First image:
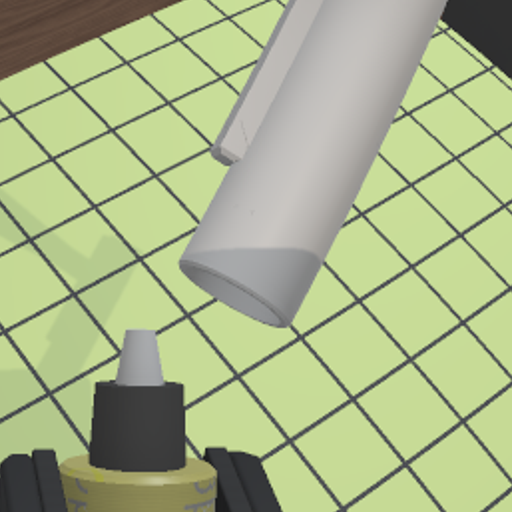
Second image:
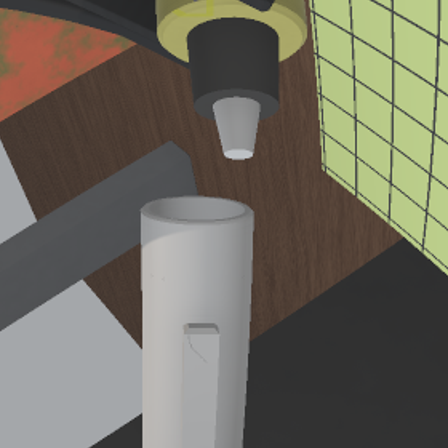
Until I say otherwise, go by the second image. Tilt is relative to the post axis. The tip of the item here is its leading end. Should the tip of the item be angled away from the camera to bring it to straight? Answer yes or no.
yes

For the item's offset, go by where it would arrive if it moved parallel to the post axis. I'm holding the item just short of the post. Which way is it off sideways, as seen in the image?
Left.

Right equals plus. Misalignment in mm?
-5 mm

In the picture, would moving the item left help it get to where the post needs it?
No

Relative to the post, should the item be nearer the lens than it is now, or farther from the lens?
Nearer

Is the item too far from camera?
Yes
